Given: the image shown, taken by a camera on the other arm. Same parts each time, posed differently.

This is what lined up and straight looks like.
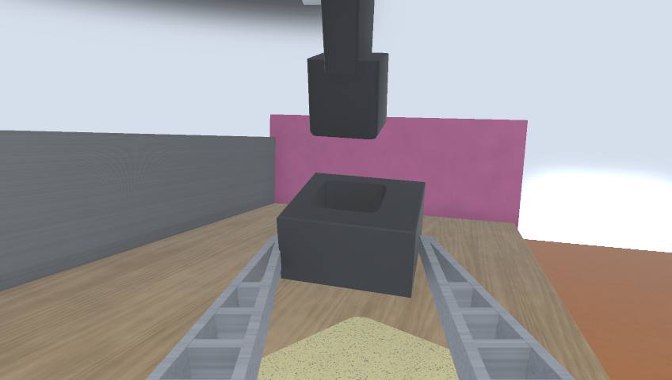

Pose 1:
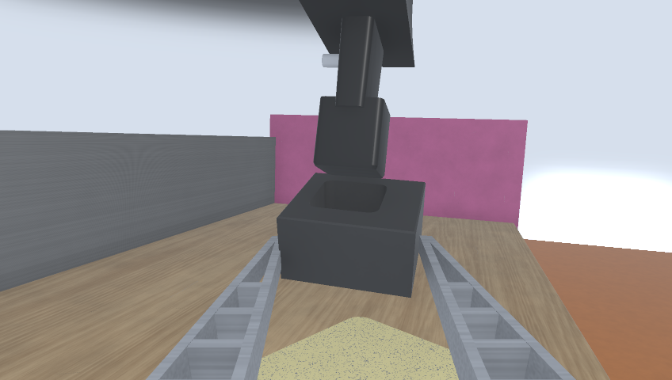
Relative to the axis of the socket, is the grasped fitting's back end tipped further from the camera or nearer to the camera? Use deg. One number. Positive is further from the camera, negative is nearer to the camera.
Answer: +30

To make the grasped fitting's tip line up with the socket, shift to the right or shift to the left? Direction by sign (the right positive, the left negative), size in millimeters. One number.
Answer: 0

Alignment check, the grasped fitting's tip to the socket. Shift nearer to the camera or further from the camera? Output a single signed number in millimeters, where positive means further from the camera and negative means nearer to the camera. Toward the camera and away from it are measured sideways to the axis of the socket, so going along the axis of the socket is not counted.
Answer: 0

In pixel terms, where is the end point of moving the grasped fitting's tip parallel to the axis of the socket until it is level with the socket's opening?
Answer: [350, 194]

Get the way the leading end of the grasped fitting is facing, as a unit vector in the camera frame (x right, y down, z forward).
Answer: [-0.10, 0.99, -0.10]

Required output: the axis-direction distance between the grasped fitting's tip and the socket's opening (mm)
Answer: 7 mm

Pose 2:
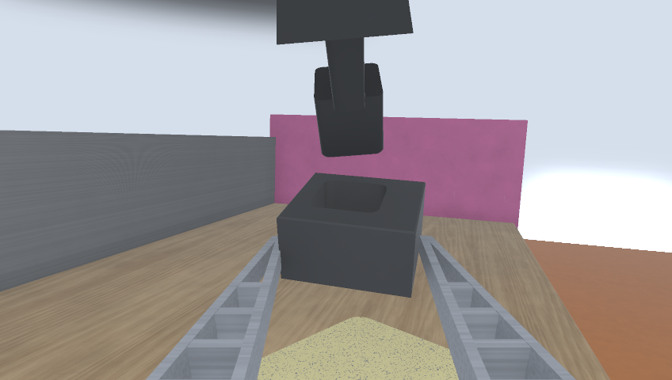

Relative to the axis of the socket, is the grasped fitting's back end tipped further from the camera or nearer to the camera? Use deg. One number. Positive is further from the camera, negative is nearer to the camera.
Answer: -20

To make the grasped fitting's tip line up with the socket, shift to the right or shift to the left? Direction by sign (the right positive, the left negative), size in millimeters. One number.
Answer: -1

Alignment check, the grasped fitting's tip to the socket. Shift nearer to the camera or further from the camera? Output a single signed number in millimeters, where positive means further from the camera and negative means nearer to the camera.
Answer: -11

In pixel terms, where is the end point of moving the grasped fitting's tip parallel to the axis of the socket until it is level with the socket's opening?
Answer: [351, 181]

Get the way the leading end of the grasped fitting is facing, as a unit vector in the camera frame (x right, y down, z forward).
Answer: [0.08, 0.72, 0.69]

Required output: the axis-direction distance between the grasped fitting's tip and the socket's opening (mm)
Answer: 14 mm

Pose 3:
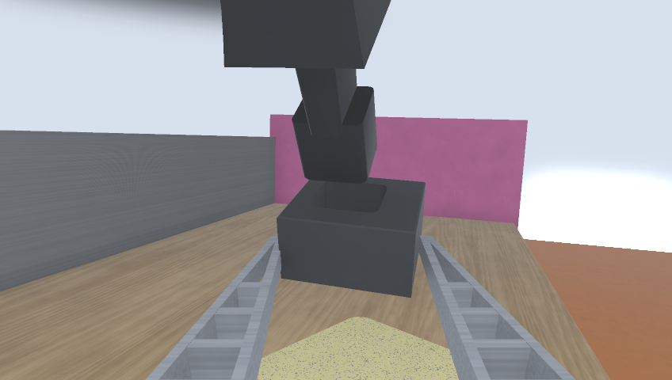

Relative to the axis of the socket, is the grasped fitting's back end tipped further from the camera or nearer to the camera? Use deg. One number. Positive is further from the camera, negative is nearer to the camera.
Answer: -19

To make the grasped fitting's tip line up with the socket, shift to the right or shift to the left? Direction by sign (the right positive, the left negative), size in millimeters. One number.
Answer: +2

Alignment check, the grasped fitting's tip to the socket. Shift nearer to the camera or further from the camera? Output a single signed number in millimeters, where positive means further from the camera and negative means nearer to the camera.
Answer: 0

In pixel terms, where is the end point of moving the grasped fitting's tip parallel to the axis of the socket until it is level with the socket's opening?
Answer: [342, 194]

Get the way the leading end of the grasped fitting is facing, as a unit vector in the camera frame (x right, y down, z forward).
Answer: [0.11, 0.72, 0.68]

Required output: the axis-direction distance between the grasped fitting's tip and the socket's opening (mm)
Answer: 10 mm

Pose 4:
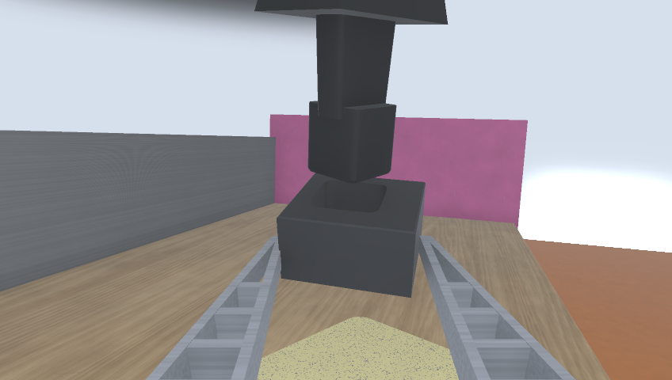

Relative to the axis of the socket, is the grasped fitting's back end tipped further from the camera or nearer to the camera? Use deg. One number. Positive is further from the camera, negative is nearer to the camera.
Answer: +5

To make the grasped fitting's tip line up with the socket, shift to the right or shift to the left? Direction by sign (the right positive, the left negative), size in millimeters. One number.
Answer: 0

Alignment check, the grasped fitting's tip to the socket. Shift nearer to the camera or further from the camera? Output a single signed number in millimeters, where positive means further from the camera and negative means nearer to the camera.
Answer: 0

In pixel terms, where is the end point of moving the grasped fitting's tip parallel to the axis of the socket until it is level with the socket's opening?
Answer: [349, 195]

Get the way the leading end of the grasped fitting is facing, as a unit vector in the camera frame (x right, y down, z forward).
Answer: [-0.04, 0.95, 0.32]

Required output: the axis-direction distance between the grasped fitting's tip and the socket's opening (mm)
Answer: 8 mm

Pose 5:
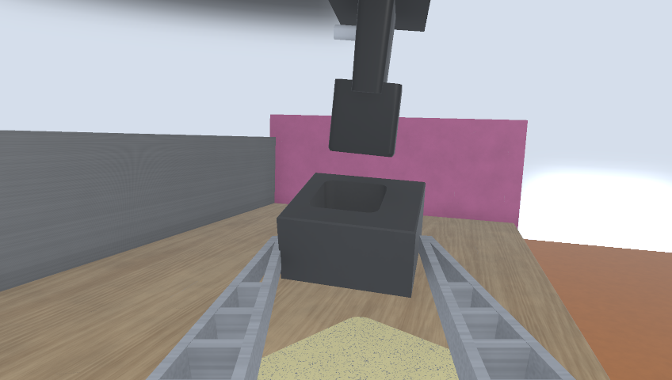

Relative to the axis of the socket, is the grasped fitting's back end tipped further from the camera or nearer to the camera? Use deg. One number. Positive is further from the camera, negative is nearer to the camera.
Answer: +17

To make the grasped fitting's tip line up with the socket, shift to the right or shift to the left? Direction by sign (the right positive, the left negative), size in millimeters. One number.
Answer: -4

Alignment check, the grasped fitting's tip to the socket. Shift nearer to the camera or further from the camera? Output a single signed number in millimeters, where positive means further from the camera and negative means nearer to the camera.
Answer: -3

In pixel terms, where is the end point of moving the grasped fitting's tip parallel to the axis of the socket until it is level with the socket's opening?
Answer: [362, 190]

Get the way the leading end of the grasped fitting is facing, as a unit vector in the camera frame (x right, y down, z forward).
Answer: [-0.10, 0.99, 0.12]

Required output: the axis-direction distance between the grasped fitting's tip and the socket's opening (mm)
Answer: 12 mm

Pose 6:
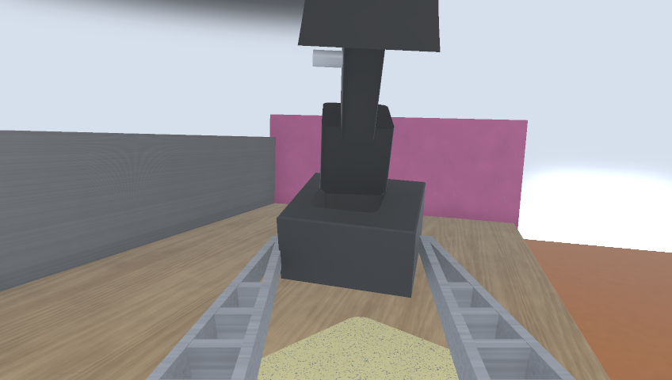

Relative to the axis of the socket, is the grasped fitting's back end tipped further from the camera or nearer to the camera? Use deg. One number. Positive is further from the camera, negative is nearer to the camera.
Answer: -7

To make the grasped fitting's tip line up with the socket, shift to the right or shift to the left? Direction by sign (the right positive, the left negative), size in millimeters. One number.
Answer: -1

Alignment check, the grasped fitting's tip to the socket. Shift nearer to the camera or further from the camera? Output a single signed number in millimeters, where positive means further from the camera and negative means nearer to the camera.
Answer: +2

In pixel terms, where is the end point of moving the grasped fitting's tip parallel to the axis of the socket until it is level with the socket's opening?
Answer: [352, 197]

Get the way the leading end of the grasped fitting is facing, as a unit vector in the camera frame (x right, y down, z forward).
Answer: [-0.05, 0.86, 0.51]

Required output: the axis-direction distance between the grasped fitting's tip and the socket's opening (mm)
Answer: 6 mm

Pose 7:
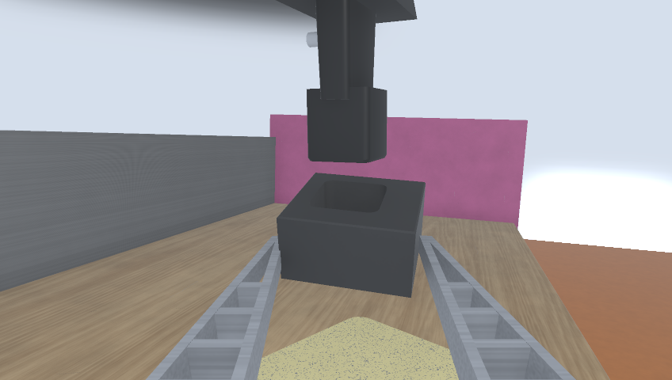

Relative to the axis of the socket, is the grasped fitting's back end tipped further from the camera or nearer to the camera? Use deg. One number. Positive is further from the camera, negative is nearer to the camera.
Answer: +14

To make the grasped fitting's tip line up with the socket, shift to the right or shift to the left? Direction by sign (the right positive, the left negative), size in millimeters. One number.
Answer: 0

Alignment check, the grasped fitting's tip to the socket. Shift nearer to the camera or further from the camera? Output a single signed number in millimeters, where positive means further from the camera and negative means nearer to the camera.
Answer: 0

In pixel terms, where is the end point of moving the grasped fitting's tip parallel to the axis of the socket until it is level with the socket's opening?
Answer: [348, 194]

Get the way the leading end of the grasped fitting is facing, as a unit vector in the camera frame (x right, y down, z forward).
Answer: [0.01, 0.98, 0.17]

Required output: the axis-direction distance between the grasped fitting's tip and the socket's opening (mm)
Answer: 11 mm
